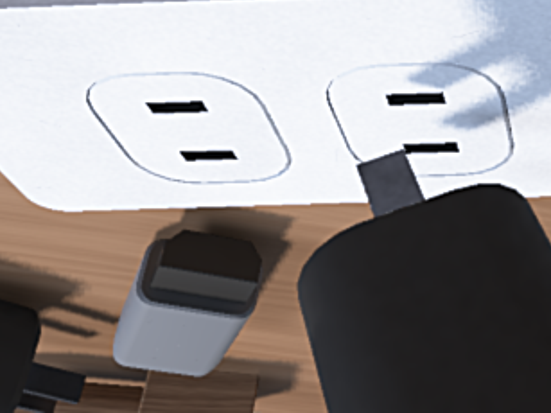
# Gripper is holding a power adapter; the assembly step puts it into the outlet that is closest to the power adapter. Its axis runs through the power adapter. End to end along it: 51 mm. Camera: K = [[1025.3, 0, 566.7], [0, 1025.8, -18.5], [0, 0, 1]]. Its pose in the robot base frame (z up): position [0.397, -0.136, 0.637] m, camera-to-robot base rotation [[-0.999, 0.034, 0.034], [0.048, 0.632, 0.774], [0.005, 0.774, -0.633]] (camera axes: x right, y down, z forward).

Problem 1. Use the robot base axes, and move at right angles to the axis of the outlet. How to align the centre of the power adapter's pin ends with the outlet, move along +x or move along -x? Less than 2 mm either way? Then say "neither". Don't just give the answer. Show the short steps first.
Move right ≈ 3.7 mm, along [-0.98, 0.22, 0.00]
Move to the far side ≈ -1.8 mm, along [0.22, 0.98, 0.00]
x: 3.7 × -0.98 + -1.8 × 0.22 = -4.0 mm
So: -x
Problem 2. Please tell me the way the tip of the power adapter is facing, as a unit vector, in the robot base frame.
[0.40, 0.25, -0.88]
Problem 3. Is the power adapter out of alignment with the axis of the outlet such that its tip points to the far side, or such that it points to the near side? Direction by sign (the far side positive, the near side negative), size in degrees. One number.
20
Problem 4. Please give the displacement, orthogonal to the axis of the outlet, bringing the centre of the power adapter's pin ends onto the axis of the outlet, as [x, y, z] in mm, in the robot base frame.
[-4.0, -1.0, 0.0]
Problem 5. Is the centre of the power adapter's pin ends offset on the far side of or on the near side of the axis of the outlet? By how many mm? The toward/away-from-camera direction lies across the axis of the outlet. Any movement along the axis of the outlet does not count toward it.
far side, 1.8 mm
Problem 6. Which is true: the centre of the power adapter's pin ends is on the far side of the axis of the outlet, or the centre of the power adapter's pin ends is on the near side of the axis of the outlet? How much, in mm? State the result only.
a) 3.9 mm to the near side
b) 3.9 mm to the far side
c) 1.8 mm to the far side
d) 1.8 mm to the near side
c
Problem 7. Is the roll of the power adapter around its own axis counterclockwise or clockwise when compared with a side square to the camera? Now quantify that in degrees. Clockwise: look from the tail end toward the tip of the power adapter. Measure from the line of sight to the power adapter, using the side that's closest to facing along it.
clockwise, 5°
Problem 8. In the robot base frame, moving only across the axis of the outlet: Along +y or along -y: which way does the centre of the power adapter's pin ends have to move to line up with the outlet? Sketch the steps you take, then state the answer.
Move right ≈ 3.7 mm, along [-0.98, 0.22, 0.00]
Move to the far side ≈ -1.8 mm, along [0.22, 0.98, 0.00]
y: 3.7 × 0.22 + -1.8 × 0.98 = -1.0 mm
So: -y
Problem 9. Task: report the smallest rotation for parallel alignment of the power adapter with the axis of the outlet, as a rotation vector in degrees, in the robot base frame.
[-15, 24, 0]
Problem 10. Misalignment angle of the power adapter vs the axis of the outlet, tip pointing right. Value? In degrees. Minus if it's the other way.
-20
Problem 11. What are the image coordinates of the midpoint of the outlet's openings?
(423, 124)
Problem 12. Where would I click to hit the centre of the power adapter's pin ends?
(388, 193)
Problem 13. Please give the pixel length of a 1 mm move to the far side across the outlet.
3.8
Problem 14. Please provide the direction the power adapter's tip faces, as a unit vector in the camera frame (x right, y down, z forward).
[-0.40, -0.51, 0.76]
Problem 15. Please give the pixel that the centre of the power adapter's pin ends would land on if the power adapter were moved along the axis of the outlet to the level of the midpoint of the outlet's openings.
(395, 128)
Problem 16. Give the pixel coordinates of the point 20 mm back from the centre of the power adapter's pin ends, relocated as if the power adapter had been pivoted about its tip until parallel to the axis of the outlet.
(370, 346)
